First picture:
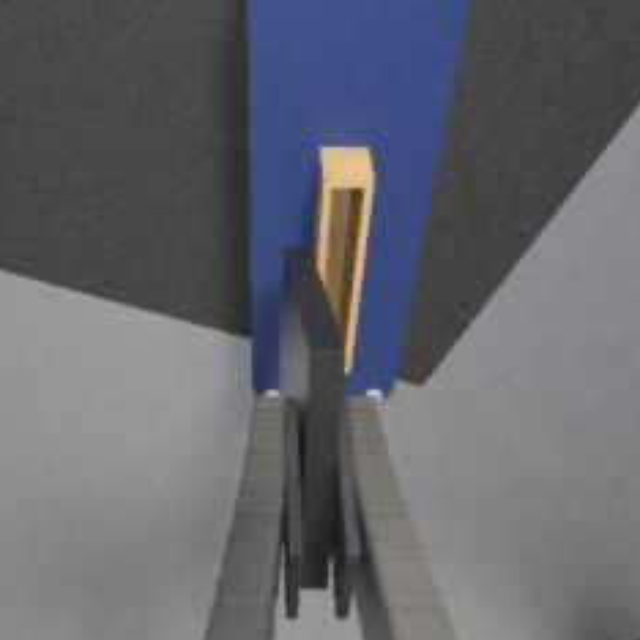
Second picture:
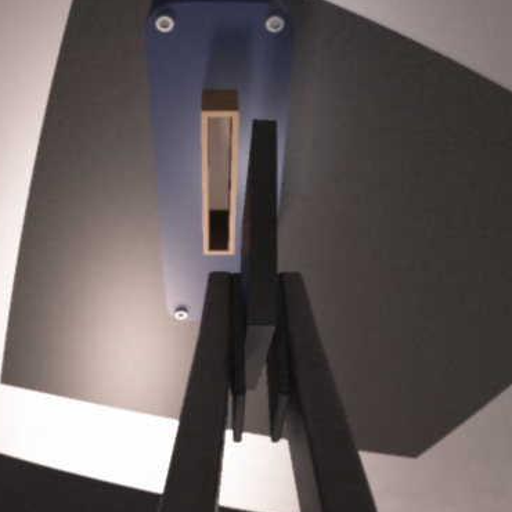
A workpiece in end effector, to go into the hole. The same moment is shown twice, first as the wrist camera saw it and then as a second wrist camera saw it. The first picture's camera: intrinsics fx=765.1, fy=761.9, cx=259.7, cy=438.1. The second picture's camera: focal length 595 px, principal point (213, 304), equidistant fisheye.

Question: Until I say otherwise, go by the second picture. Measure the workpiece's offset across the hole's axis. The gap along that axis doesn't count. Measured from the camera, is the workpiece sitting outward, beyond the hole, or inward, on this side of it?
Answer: Inward
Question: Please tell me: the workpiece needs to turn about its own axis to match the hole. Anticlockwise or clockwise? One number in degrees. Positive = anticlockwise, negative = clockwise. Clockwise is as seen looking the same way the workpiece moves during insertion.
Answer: 1
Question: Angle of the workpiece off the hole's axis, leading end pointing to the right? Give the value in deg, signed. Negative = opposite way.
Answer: 4
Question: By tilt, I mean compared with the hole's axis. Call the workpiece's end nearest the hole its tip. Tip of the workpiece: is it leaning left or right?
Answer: Right.
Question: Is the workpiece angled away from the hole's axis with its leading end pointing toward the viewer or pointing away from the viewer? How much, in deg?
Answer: 17° toward
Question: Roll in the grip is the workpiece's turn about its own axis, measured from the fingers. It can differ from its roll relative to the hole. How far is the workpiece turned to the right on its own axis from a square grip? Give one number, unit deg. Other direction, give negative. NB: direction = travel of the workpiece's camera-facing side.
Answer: 1
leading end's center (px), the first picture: (292, 352)
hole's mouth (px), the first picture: (338, 287)
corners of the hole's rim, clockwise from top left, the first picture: (331, 187), (364, 187), (343, 368), (317, 368)
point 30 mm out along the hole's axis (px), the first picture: (348, 383)
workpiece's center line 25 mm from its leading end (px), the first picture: (304, 406)
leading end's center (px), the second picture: (257, 178)
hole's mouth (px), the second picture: (219, 189)
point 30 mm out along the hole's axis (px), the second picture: (220, 263)
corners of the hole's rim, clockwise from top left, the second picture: (207, 116), (232, 116), (229, 251), (208, 251)
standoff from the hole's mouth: 0.9 cm
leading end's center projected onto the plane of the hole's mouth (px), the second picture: (255, 159)
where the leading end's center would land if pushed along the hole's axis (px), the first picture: (291, 325)
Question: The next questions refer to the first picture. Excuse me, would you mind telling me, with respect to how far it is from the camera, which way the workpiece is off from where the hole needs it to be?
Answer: Too far from the camera
